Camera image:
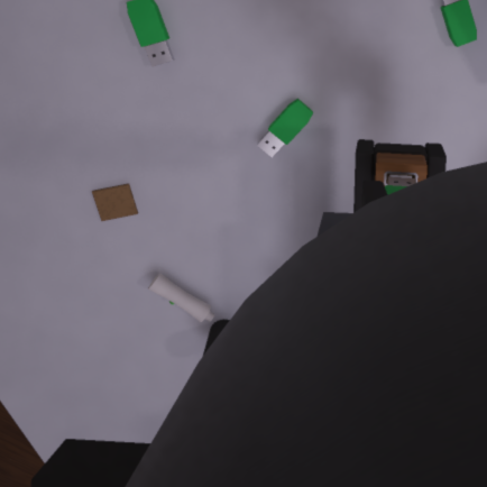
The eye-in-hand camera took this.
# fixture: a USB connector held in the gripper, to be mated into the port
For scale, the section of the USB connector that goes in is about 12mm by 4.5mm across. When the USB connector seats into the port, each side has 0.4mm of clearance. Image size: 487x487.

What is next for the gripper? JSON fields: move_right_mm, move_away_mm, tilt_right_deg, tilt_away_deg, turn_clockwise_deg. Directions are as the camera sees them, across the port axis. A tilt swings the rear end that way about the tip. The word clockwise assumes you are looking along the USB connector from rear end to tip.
{"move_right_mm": -0.3, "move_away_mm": 0.1, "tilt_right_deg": 0, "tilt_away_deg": 0, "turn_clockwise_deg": 0}
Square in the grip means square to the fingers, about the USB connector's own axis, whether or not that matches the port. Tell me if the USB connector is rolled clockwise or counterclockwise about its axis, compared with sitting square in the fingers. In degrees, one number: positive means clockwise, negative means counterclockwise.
0.0
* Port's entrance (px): (400, 179)
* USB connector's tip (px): (401, 182)
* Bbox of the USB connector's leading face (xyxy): [387, 176, 416, 188]
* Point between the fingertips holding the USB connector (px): (403, 206)
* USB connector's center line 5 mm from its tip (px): (402, 186)
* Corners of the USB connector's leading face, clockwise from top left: (388, 176), (416, 178), (415, 188), (387, 186)
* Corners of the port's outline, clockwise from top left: (386, 173), (415, 174), (415, 186), (386, 184)
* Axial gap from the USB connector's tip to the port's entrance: 3.5 mm
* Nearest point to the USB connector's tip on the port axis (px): (401, 182)
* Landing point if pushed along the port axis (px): (401, 179)
